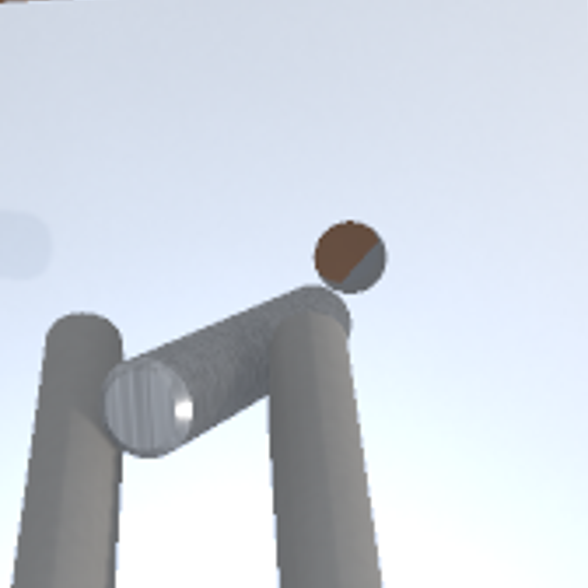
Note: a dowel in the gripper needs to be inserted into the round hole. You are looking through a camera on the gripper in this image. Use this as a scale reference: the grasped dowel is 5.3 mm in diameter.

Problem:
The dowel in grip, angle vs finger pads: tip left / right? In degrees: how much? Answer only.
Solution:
22° right

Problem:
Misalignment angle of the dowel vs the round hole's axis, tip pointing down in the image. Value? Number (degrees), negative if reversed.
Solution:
1

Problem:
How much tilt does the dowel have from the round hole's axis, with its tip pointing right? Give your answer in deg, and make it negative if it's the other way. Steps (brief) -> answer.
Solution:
Tip at (317, 321)
30 mm back along its center line: (146, 407)
If it were straight, that would be at (362, 424)
The difference has a component of 214.1 px left
At about 19.29 px/mm, that's 214.1 / 19.29 = 11.1 mm
Its tail end leans asin(11.1 / 30) = 22° that way, so its tip points right
=> 22

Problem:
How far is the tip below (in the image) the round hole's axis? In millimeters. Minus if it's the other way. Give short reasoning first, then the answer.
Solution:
Tip at (317, 321), round hole at (350, 257)
Gap along the axis ≈ 16.2 mm
Pushed straight in, it lands at (301, 286)
Its miss has a component of 28.9 px down in the image
Scale that way ≈ 12.38 px/mm
Offset = 28.9 / 12.38 = 2.3 mm
=> 2.3
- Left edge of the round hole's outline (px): (313, 257)
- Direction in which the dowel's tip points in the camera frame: [0.38, -0.01, 0.93]
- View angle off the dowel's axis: 20°
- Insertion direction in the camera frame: [0.01, -0.03, 1.00]
